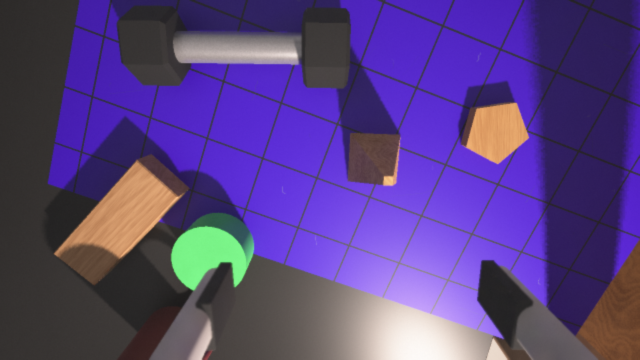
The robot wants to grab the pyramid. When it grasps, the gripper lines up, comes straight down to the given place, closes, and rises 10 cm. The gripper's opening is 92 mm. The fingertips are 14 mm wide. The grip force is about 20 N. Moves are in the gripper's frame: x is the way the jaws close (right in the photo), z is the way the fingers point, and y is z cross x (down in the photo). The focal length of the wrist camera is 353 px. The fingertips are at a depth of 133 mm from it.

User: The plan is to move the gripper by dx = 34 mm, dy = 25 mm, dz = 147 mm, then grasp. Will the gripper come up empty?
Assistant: Yes

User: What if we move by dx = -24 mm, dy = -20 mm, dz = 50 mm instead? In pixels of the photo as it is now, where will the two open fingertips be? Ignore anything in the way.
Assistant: (209, 194) and (392, 192)

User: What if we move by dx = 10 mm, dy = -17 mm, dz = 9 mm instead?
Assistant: (262, 230) and (498, 227)

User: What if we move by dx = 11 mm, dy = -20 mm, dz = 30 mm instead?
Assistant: (271, 206) and (479, 203)

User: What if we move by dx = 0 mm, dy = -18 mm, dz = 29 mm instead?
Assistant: (247, 211) and (454, 209)

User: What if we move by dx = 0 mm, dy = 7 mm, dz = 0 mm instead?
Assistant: (236, 299) and (476, 297)

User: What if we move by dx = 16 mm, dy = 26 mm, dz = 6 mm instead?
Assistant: (281, 330) and (505, 329)

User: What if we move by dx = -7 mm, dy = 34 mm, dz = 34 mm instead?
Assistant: (243, 307) and (429, 306)
